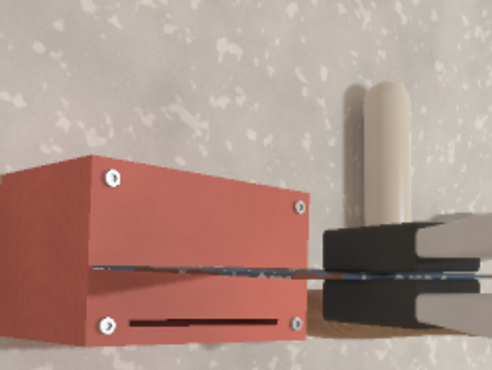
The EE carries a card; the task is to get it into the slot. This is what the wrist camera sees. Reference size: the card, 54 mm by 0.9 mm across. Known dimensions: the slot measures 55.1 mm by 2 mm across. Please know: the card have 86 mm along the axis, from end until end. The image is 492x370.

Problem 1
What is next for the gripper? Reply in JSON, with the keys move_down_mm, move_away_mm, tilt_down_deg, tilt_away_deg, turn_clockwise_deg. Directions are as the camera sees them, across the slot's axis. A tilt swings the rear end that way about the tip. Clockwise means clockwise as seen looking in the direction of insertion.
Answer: {"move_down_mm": 15.5, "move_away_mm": 12.5, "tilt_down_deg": -2, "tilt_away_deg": 7, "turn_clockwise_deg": 2}
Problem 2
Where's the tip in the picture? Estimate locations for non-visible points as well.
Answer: (185, 268)
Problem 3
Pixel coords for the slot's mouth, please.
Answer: (210, 322)
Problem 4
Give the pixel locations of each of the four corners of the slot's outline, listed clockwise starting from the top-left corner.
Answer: (130, 319), (277, 319), (277, 325), (130, 326)
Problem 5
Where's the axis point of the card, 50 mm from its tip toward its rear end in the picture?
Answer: (291, 272)
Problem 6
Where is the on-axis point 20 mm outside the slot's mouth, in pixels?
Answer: (255, 325)
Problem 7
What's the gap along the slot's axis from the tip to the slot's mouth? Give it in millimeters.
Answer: 3.6 mm
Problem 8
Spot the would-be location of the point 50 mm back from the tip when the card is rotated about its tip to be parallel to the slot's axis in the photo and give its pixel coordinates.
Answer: (312, 266)
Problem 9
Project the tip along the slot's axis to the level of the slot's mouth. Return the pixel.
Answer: (177, 268)
